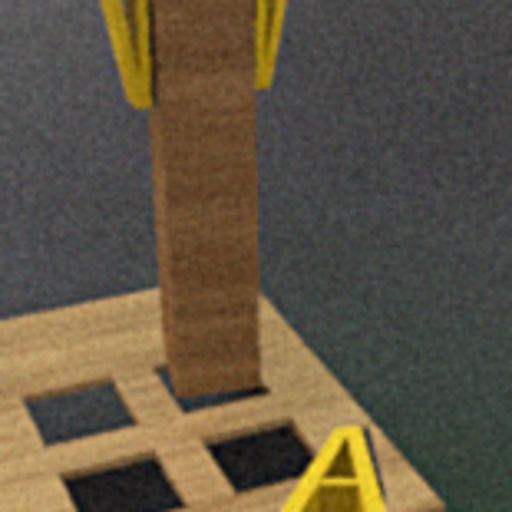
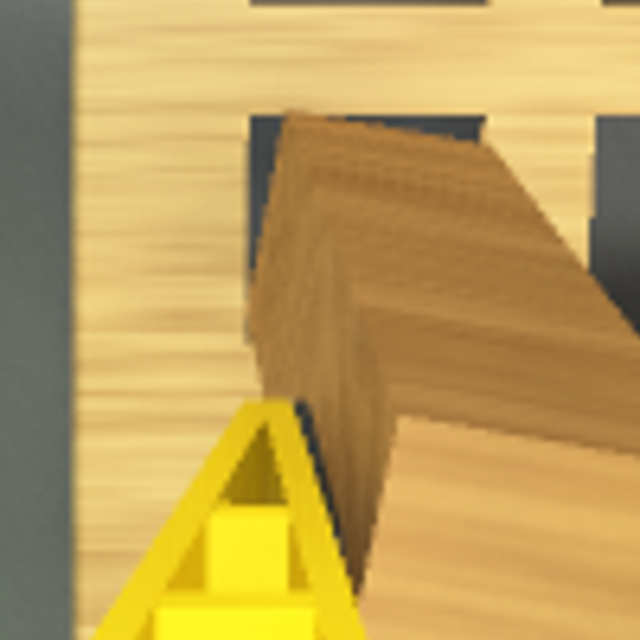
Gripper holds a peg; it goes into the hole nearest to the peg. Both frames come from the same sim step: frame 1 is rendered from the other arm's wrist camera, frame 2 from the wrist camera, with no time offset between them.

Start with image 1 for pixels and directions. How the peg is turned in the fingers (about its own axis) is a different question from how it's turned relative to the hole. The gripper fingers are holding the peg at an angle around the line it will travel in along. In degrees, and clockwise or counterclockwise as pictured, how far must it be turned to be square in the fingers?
10 degrees, counterclockwise
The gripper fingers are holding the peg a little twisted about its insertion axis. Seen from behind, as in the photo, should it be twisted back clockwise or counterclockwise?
Counterclockwise
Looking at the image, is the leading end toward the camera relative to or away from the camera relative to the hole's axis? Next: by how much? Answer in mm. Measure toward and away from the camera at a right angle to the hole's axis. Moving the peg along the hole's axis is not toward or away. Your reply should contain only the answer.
1 mm toward
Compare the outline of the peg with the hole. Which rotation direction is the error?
Clockwise
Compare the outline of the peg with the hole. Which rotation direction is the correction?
Counterclockwise
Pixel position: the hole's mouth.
(210, 379)
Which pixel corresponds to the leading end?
(211, 369)
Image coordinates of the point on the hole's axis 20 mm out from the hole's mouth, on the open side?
(208, 295)
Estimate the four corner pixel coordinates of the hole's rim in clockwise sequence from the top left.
(151, 366), (236, 347), (272, 393), (183, 414)
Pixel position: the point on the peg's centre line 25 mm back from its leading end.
(206, 262)
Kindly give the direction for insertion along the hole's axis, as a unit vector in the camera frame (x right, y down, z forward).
[0.01, 0.84, 0.55]
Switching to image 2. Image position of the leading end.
(368, 228)
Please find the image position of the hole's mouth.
(363, 230)
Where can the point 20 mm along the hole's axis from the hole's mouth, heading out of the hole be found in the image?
(385, 286)
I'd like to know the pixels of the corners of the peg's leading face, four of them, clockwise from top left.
(285, 109), (491, 145), (448, 345), (246, 310)
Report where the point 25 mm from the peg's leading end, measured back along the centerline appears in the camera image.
(399, 301)
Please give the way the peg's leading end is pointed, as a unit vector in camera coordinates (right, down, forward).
[0.02, -0.24, 0.97]
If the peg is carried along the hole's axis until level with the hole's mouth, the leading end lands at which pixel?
(365, 220)
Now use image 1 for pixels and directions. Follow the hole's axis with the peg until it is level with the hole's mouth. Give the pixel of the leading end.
(211, 381)
